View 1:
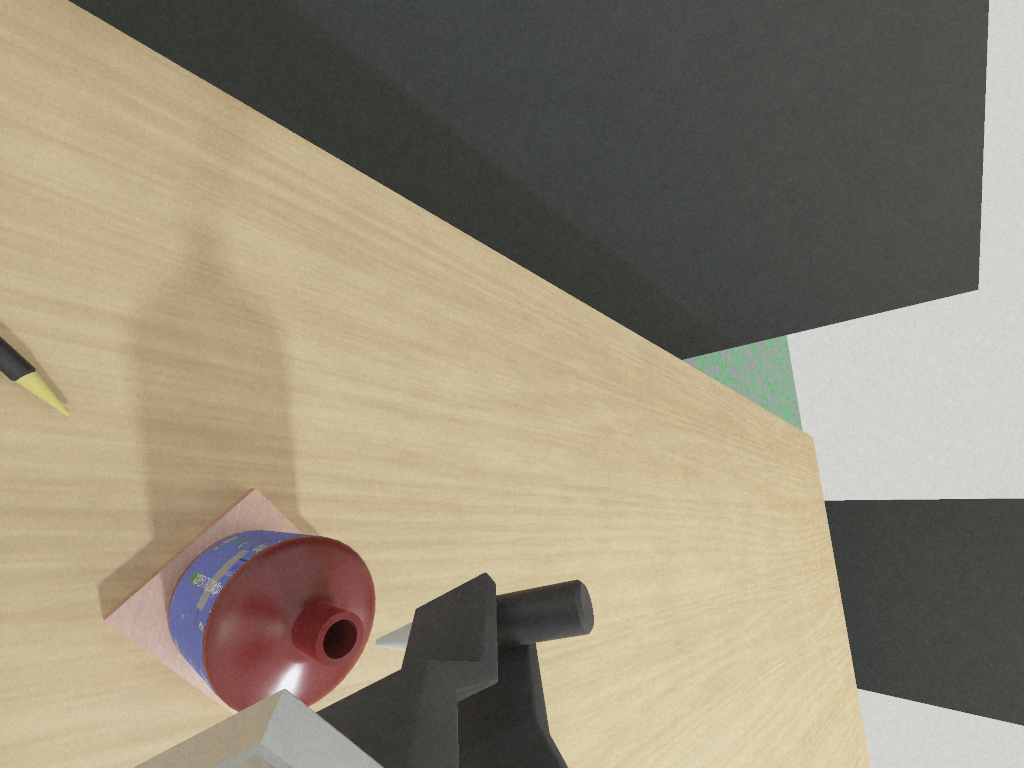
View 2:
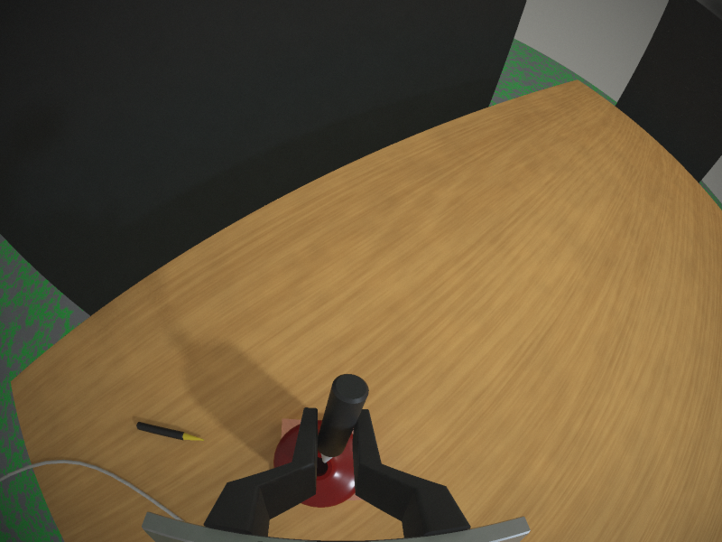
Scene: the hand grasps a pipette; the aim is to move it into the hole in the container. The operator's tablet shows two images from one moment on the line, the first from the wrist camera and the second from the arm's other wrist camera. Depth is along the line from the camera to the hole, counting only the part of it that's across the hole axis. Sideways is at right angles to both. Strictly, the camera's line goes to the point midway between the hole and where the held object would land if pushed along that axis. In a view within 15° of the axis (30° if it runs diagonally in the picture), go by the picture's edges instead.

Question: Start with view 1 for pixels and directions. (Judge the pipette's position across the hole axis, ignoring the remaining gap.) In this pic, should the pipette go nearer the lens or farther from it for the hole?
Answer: Nearer
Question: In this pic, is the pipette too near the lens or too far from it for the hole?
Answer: Too far
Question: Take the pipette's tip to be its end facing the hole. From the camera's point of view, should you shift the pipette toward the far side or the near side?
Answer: The near side
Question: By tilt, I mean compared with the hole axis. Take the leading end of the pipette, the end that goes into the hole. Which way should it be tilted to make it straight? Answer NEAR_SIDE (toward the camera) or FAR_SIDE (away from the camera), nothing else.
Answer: FAR_SIDE
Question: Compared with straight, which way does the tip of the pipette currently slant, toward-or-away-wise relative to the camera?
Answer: Toward the camera
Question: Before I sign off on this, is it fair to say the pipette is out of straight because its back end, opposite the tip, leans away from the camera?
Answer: Yes
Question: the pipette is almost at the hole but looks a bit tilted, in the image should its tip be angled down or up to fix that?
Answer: its tip should be angled up.
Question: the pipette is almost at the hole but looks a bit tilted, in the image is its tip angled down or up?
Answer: its tip is angled down.
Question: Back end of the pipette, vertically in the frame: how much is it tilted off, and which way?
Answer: 22°, up
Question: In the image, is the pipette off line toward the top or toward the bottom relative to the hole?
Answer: Toward the top
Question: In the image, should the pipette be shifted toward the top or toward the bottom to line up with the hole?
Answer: Toward the bottom
